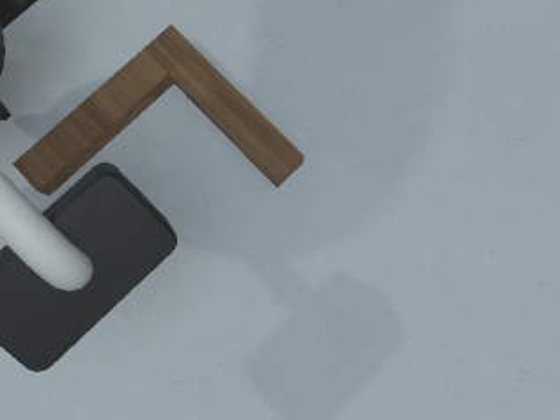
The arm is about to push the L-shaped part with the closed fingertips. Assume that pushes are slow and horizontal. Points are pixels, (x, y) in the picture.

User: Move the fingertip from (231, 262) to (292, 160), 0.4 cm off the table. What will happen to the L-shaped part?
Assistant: It slides, and turns counterclockwise by about 15° (seen from above).
